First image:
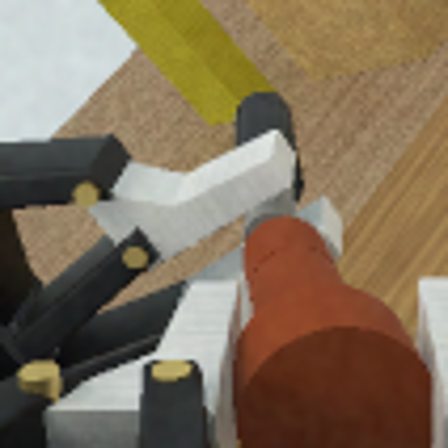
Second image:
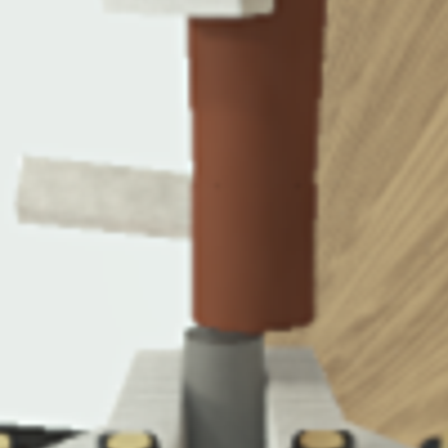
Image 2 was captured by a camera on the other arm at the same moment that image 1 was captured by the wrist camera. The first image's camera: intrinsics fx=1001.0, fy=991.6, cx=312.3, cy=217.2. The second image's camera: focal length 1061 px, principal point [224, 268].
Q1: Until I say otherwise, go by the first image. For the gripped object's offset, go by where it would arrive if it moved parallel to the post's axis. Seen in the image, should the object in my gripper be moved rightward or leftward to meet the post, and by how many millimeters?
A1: Leftward, 2.0 mm

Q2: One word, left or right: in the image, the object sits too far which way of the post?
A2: right

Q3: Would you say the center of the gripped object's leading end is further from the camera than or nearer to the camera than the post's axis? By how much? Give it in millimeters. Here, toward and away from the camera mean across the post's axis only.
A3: Further, 3.1 mm

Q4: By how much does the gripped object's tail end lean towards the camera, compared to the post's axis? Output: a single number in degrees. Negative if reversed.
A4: 1

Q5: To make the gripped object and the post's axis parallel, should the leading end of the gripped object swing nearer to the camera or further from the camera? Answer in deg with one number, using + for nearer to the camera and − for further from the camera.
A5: 1

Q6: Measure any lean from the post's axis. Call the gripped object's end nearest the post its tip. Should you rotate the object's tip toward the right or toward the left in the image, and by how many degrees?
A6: Toward the right, 4°

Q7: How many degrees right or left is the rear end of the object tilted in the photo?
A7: 4° right.
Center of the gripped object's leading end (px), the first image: [284, 256]
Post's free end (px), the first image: [272, 239]
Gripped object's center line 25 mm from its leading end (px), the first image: [301, 306]
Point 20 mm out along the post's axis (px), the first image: [275, 279]
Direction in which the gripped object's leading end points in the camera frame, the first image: [-0.13, -0.29, 0.95]
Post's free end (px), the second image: [224, 332]
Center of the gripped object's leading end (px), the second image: [252, 320]
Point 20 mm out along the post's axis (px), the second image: [222, 176]
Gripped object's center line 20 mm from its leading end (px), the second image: [254, 162]
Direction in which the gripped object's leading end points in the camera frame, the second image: [-0.01, 0.99, 0.16]
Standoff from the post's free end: 1.5 mm
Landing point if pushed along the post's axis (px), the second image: [253, 331]
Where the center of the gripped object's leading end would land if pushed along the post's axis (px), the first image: [284, 253]

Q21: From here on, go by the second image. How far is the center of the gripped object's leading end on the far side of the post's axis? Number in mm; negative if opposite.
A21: 0.3
